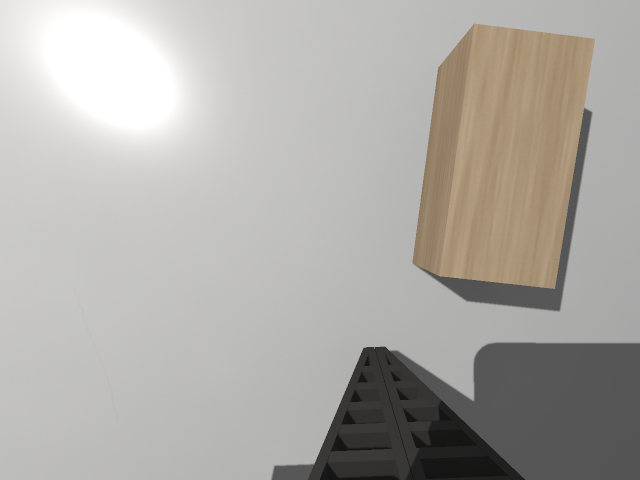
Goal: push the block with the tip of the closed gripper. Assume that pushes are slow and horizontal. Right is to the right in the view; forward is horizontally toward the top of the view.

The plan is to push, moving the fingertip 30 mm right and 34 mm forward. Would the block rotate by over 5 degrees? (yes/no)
yes
